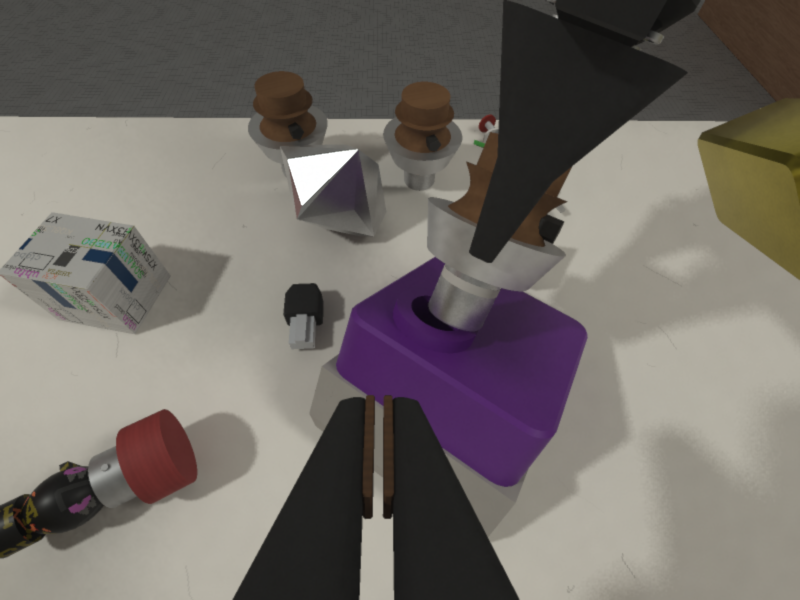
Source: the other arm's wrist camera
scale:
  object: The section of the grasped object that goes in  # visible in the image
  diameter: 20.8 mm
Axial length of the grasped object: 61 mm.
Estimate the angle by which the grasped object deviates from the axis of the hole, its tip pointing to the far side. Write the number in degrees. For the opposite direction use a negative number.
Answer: -11
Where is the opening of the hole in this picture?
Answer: (438, 312)
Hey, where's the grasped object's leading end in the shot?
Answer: (454, 316)
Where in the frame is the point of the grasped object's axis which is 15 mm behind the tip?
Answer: (471, 279)
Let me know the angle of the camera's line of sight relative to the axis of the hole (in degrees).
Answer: 59°
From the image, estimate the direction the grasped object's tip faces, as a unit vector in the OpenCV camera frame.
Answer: [-0.34, 0.87, 0.35]
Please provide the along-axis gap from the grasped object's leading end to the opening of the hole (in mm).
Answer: 2.7 mm
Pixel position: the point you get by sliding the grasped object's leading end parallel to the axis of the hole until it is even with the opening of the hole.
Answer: (451, 322)
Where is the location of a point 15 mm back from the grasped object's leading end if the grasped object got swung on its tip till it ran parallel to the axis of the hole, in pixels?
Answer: (470, 282)
